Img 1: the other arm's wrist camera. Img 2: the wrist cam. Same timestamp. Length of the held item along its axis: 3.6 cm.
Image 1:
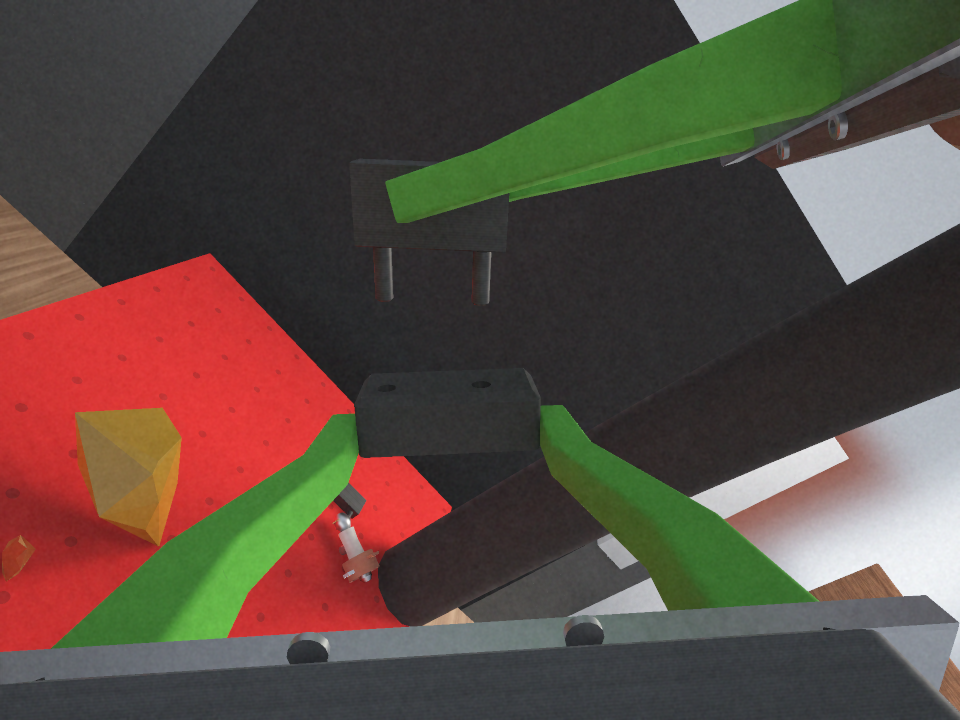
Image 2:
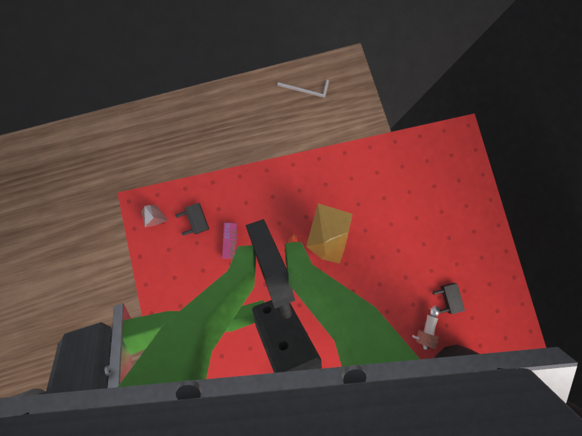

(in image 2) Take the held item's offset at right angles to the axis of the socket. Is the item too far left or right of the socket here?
right

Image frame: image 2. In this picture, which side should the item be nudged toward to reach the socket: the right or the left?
It should be nudged toward the left.

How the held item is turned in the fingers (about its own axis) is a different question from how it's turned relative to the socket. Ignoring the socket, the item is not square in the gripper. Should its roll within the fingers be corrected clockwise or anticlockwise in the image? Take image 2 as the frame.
Clockwise

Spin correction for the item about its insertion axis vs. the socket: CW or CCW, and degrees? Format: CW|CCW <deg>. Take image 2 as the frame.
CCW 5

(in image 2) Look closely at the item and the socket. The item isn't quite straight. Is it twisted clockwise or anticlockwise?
clockwise

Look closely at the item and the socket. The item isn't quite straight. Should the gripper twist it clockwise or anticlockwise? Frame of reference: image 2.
anticlockwise

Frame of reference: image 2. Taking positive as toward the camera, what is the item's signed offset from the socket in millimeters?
-0.7 mm

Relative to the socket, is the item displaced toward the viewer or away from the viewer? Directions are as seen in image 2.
Away from the viewer

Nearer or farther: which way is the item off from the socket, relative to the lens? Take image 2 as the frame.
Farther

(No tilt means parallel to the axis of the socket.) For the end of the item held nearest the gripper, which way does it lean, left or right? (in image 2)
left

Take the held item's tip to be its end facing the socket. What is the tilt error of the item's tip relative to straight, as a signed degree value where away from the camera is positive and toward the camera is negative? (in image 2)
+4°

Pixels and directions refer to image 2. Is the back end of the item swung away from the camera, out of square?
No

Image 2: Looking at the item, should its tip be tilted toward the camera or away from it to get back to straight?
toward
